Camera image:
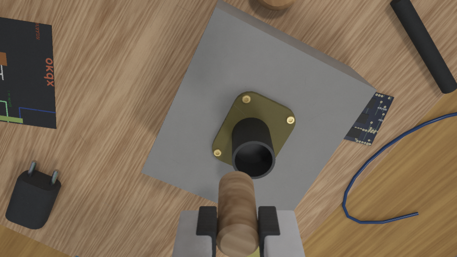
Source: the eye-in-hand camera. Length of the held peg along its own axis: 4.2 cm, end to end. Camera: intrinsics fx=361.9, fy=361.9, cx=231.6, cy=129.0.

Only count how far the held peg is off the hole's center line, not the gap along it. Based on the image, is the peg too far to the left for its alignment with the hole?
Yes

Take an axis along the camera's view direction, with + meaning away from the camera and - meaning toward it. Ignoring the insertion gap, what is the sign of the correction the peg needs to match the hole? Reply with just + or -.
+

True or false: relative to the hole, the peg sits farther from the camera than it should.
False

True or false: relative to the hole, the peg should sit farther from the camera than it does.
True
